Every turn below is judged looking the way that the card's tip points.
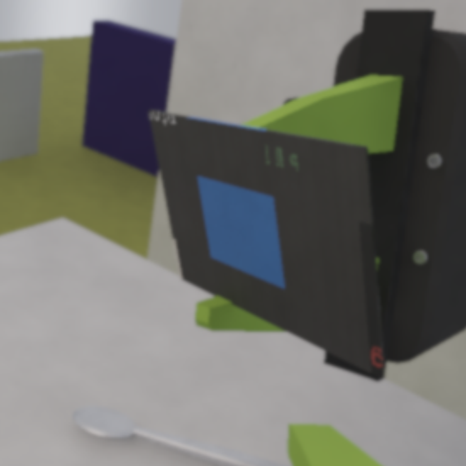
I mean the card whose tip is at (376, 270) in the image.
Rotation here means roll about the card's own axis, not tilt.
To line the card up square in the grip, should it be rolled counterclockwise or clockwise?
Counterclockwise
